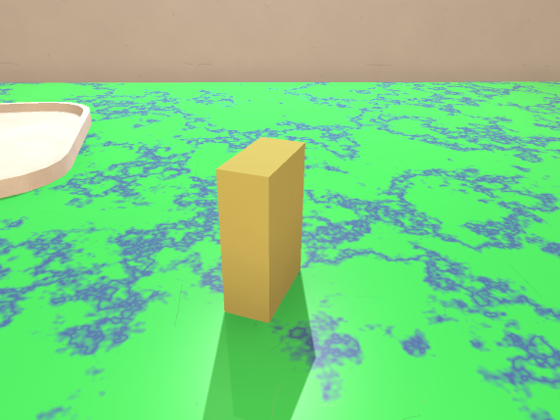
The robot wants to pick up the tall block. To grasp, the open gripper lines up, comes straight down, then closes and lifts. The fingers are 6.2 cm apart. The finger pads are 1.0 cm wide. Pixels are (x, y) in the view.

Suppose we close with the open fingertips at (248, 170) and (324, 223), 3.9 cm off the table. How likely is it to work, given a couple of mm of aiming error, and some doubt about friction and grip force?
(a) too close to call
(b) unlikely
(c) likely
a
